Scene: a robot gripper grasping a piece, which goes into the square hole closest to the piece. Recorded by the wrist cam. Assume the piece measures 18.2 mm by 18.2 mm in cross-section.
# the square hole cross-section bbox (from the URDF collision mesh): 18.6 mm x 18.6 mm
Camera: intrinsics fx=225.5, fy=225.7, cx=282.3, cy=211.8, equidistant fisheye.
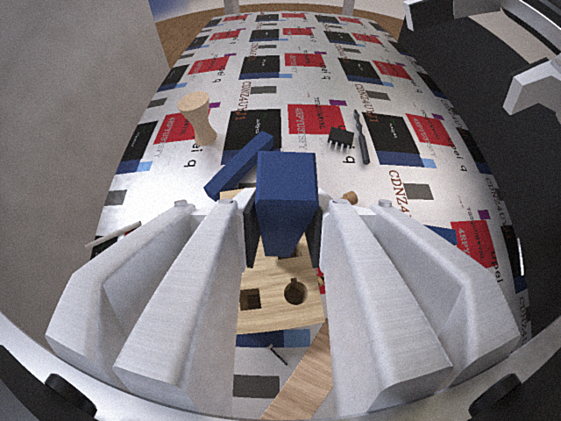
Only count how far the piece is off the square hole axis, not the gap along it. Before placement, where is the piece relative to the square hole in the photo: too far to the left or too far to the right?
It's too far to the left.
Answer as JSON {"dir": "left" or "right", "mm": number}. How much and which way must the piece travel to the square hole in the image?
{"dir": "right", "mm": 8}
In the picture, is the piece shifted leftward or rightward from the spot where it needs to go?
It's shifted leftward.
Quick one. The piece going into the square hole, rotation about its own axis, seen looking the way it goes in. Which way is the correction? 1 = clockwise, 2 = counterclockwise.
2
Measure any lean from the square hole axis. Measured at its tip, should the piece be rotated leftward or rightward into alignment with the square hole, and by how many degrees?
Rightward, 3°
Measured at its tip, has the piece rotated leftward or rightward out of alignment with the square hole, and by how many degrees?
Leftward, 3°
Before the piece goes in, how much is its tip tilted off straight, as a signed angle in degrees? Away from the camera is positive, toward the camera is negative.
+7°
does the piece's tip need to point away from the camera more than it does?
no
